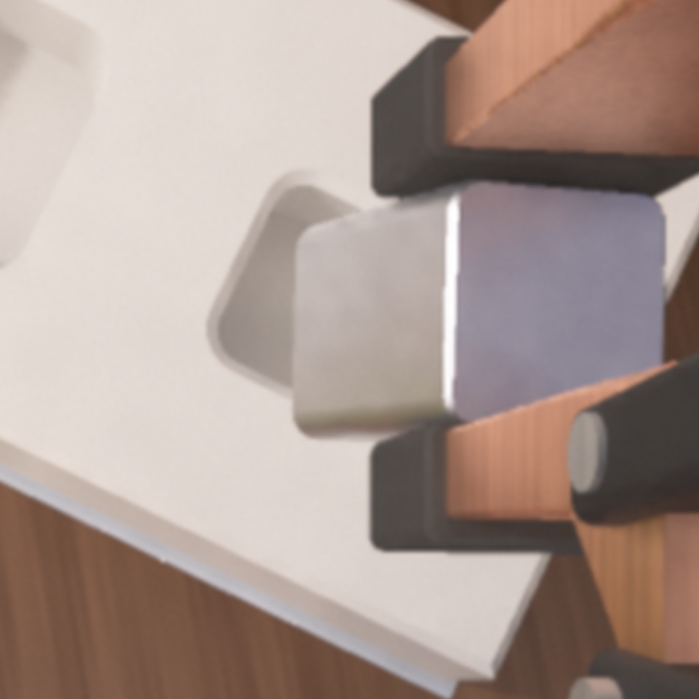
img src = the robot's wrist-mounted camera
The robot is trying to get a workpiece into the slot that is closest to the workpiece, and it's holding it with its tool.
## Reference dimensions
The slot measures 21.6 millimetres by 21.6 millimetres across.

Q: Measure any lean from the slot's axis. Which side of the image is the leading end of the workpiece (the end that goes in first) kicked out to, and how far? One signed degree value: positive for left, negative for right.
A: 13°
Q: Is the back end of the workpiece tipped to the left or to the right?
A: right
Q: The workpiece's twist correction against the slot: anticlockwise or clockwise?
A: The twist correction is clockwise.
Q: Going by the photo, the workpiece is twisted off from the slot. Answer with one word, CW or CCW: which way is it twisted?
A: CCW
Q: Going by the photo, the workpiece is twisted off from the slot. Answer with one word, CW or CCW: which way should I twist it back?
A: CW
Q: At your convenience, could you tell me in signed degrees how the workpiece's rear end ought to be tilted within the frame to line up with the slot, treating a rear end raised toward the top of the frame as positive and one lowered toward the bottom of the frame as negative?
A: +5°
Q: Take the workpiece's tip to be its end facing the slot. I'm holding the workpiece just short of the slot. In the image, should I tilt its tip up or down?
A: Down
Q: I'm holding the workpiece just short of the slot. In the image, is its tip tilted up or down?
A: Up
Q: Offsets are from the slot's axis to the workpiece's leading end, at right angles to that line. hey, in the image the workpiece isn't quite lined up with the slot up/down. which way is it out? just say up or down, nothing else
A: down
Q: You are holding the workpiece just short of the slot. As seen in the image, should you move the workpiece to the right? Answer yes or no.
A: Yes
